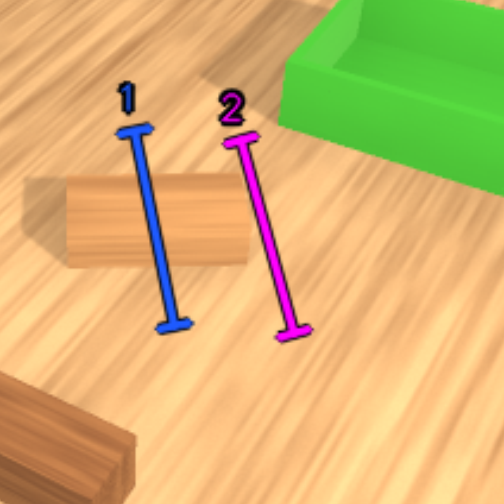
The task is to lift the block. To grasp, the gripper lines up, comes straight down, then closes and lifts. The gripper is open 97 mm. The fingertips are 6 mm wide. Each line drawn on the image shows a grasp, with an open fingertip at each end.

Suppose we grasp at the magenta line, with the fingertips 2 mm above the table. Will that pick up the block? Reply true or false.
false
